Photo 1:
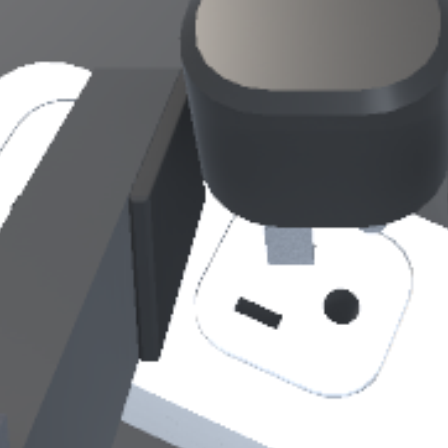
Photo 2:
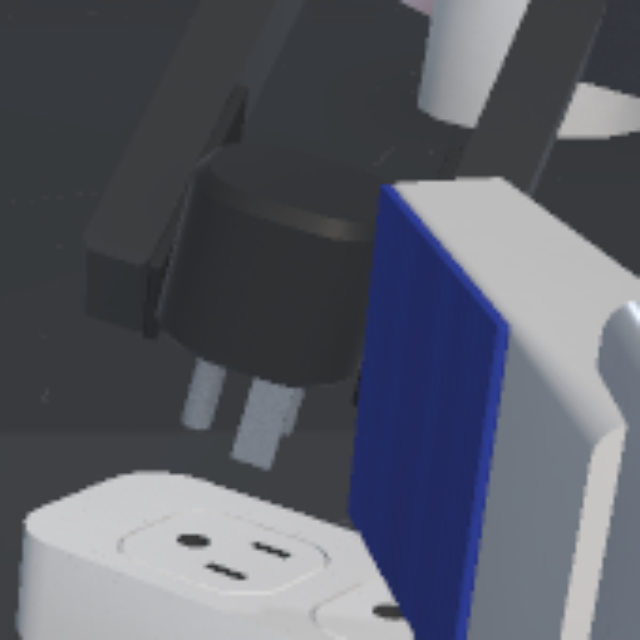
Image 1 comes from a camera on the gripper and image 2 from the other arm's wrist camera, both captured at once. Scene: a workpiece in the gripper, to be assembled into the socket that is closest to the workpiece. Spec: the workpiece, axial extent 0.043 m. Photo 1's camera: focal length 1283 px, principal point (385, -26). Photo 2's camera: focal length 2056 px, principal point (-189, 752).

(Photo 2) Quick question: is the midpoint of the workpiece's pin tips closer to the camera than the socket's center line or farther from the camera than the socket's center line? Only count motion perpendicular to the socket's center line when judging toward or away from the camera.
closer

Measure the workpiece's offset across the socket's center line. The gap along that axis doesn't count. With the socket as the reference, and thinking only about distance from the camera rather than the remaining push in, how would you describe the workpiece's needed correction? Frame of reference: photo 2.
Further from the camera

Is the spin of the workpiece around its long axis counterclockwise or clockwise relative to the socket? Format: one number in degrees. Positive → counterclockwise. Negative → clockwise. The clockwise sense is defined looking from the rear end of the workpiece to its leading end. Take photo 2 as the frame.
21

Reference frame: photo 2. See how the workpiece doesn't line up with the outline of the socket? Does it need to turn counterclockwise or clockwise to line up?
clockwise

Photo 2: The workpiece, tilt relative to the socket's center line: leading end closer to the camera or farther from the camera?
farther

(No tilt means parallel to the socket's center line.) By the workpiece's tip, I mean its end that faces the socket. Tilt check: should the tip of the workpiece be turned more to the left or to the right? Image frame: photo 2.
right

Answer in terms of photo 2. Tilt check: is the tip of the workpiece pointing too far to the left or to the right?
left
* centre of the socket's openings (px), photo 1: (306, 290)
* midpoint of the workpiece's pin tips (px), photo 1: (330, 221)
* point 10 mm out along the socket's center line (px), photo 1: (314, 264)
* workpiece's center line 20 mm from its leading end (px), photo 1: (325, 137)
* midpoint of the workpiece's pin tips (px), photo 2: (230, 435)
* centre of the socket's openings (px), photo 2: (222, 551)
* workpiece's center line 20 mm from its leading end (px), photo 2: (263, 323)
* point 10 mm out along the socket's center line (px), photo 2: (230, 494)
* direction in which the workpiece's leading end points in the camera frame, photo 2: [-0.12, 0.76, 0.63]
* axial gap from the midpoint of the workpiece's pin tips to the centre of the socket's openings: 21 mm
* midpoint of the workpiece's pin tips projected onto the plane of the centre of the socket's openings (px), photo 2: (215, 554)
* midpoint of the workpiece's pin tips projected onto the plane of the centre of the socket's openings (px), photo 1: (311, 279)

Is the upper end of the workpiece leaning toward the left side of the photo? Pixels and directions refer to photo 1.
Yes

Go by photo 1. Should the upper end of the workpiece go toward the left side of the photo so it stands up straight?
No
